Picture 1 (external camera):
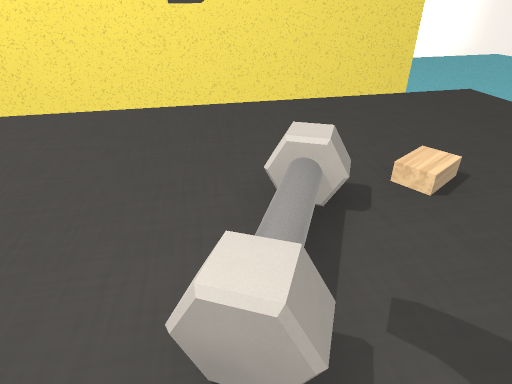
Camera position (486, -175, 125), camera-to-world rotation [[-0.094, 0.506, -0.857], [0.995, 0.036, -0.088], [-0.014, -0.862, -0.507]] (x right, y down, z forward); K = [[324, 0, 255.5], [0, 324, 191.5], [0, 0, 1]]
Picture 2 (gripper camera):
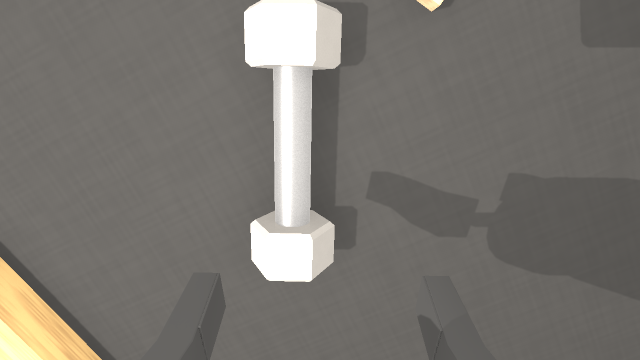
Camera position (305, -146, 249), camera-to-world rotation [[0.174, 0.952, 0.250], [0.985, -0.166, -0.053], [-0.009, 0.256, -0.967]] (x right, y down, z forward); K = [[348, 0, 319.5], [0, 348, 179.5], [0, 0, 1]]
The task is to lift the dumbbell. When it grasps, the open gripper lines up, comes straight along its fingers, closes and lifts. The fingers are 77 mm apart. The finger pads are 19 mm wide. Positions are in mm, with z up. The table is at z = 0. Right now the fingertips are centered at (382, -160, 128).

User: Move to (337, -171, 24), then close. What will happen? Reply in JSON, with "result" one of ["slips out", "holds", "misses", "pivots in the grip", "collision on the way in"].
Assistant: {"result": "holds"}

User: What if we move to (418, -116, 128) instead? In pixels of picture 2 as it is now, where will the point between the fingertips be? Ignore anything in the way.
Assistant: (441, 352)

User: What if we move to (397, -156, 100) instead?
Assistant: (334, 285)
